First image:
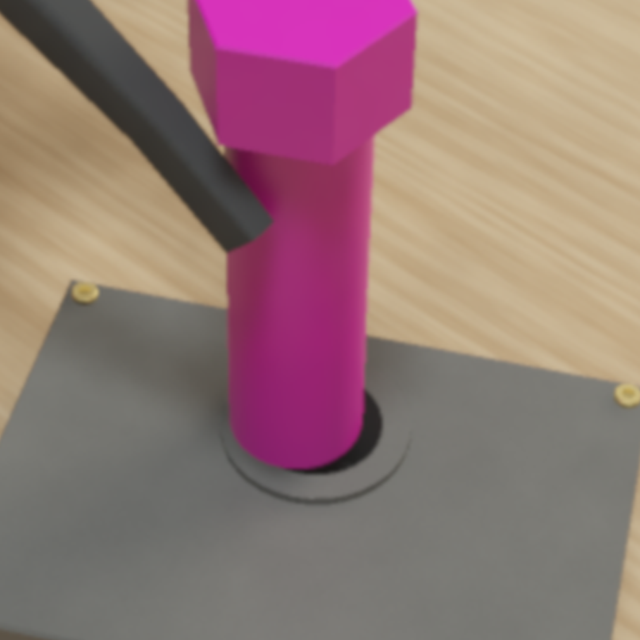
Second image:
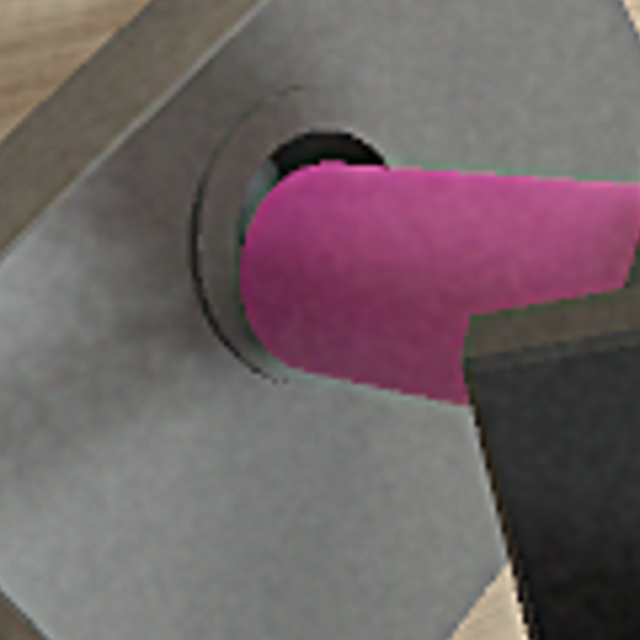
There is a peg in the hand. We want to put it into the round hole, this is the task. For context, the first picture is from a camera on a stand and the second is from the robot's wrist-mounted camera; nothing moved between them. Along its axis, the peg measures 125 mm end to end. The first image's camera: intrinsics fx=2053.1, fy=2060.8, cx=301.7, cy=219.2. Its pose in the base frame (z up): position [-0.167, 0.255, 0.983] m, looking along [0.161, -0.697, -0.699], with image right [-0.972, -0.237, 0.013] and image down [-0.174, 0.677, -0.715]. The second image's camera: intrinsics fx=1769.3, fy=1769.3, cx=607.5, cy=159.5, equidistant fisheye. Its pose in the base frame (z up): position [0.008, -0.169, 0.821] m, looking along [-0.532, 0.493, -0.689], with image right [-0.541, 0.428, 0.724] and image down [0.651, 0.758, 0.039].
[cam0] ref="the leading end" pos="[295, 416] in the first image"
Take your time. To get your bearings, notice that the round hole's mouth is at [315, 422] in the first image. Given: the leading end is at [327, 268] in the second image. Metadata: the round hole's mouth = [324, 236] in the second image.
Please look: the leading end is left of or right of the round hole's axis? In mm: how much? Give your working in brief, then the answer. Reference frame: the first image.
Leading end at [295, 416], round hole at [315, 422]
Gap along the axis ≈ 3.3 mm
Pushed straight in, it lands at [295, 425]
Its miss has a component of 20.2 px left
Scale that way ≈ 4.25 px/mm
Offset = 20.2 / 4.25 = 4.8 mm
=> 4.8 mm left
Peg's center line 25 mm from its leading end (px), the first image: [296, 344]
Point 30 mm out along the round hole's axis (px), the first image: [318, 335]
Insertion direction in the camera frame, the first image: [-0.01, 0.72, 0.70]
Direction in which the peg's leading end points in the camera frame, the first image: [-0.01, 0.71, 0.70]
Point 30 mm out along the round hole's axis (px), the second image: [458, 252]
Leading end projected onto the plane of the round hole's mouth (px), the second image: [313, 267]
